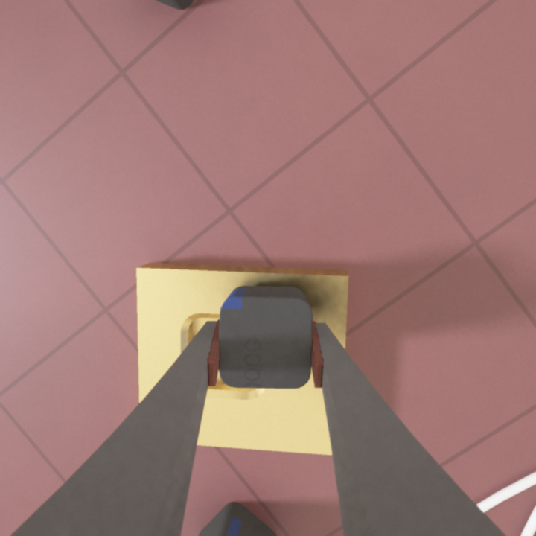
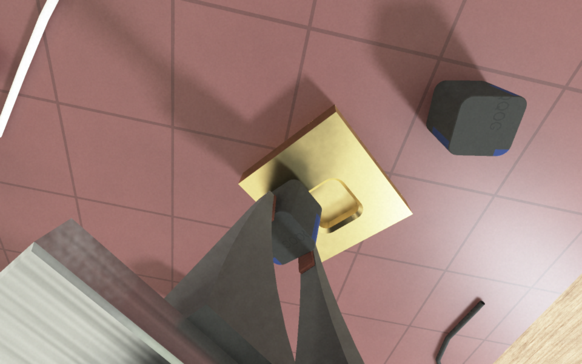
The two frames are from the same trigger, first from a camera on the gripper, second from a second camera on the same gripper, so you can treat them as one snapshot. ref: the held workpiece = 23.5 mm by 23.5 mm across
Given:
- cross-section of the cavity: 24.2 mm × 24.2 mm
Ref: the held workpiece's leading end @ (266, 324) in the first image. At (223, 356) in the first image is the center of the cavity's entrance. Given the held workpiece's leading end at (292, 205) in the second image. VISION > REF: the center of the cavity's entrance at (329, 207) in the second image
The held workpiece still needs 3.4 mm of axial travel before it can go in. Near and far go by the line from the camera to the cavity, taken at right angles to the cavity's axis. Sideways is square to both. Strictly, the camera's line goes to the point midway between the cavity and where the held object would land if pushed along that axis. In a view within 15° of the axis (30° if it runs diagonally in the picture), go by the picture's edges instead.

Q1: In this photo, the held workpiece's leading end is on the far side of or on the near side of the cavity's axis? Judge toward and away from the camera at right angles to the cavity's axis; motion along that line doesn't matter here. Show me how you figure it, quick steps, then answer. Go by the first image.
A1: The first image: leading end at (266, 324), cavity at (223, 356)
The second image: leading end at (292, 205), cavity at (329, 207)
Let g be the gap along the axis, d the offset away from the first image's camera, and s the offset to the right in the first image
s ≈ 7.3 mm
In the first image it looks -15.2 mm out along the axis: 0.38 g + 0.92 d - 0.06 s = -15.2
In the second image it looks -2.6 mm out along the axis: 0.57 g - 0.08 d - 0.82 s = -2.6
Solving: g = 3.5 mm, d = -17.5 mm
Final answer: Near side

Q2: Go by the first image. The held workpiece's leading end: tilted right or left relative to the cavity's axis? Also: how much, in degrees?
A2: 3 degrees left

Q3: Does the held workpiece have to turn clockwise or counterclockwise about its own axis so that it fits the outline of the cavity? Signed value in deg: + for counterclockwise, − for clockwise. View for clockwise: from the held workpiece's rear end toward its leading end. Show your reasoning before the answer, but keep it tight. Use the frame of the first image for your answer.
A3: Across its leading end, its midline runs from (228, 323) to (305, 324)
Matched to the cavity, that would run from (228, 323) to (305, 325)
So it's rolled about 0°
Final answer: 0

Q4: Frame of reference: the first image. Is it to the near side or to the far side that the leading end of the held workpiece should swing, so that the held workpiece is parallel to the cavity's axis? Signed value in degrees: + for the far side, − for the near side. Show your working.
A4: If it were straight, the held workpiece would be seen about 17° from end-on
It's seen about 10° from end-on
Its rear end leans 17 - 10 = 7° to the near side, so its leading end points to the far side
Final answer: -7
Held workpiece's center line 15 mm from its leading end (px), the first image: (266, 333)
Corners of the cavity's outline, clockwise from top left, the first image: (186, 318), (261, 322), (260, 394), (186, 390)
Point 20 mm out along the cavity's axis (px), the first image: (209, 380)
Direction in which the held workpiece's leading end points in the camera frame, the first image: [0.00, -0.07, 1.00]
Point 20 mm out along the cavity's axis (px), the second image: (331, 232)
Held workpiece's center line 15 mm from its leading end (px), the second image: (286, 222)
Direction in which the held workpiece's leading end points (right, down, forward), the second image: [0.19, -0.47, 0.86]
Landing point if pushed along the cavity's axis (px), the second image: (293, 201)
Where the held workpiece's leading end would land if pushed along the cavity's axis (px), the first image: (268, 321)
